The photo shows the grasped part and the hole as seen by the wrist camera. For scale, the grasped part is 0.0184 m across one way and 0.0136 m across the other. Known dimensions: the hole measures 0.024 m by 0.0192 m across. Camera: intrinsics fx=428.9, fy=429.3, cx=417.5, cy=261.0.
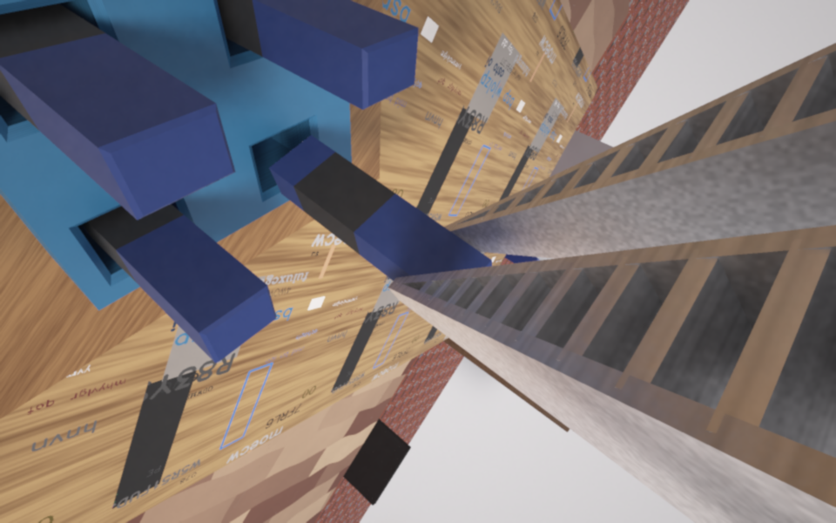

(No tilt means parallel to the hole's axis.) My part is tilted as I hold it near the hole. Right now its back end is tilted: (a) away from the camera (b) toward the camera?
a

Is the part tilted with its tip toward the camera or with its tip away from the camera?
It's tilted 4° with its tip toward the camera.

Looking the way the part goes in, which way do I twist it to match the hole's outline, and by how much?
Clockwise, 14°

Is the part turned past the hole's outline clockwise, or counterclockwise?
counterclockwise

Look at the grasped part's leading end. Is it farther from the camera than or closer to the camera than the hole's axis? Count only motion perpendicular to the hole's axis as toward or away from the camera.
Closer

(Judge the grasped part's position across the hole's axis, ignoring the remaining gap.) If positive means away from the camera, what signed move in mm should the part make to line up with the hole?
+2.1 mm

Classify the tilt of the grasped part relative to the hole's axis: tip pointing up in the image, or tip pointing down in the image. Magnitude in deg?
Up, 3°

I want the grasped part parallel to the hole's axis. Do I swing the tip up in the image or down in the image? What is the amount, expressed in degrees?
Down, 3°
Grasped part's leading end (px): [294, 163]
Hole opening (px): [289, 158]
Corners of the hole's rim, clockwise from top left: [255, 148], [312, 121], [317, 167], [266, 195]
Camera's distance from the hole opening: 16.2 cm
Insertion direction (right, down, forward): [-0.77, -0.51, 0.38]
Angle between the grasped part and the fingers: 49°
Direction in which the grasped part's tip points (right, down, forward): [-0.76, -0.57, 0.31]
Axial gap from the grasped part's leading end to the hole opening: 5.0 mm
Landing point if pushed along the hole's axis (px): [284, 157]
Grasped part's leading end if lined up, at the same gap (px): [298, 164]
